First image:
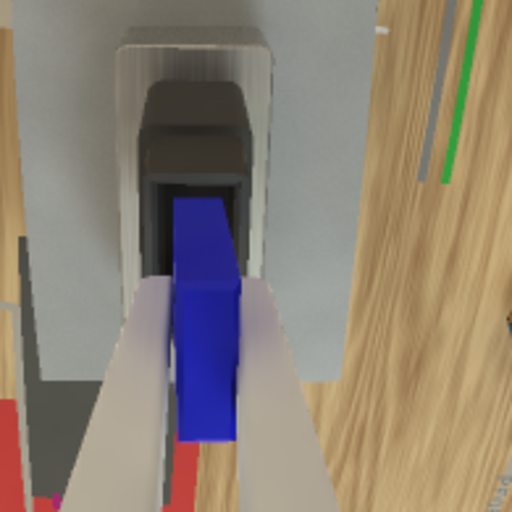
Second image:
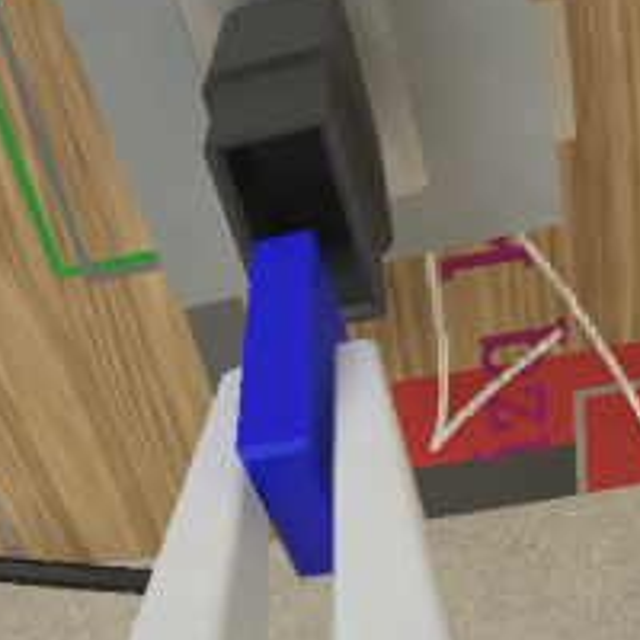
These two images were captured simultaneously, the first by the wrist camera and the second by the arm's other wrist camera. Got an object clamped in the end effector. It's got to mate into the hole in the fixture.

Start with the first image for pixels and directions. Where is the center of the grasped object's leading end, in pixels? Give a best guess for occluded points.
[196, 263]
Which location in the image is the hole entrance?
[195, 261]
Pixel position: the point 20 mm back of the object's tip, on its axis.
[202, 320]
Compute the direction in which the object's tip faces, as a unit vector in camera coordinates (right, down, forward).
[-0.06, -0.37, 0.93]
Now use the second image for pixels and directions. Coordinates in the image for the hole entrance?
[299, 233]
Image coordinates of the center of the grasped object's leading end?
[307, 300]
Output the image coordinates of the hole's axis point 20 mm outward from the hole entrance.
[297, 325]
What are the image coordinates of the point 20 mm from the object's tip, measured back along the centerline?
[305, 423]
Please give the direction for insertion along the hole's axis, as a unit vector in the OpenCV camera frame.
[0.00, -0.59, 0.81]
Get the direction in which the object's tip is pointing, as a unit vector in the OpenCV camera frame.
[0.00, -0.67, 0.74]
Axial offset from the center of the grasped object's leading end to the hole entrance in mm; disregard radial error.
8.9 mm
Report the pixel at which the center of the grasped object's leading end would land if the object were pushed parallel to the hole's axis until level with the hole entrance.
[307, 261]
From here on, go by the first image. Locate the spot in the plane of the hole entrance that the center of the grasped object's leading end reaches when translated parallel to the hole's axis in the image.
[196, 237]
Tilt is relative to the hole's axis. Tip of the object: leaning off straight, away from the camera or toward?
Away
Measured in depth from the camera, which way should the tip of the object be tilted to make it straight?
Toward the camera
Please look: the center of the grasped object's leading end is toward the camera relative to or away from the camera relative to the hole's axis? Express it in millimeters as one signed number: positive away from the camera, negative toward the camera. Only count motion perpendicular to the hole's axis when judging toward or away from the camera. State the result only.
-4.1
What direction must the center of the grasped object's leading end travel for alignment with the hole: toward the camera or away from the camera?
away
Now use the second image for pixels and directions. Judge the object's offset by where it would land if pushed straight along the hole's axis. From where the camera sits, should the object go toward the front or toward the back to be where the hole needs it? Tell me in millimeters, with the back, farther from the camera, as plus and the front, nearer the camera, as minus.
-4.0 mm
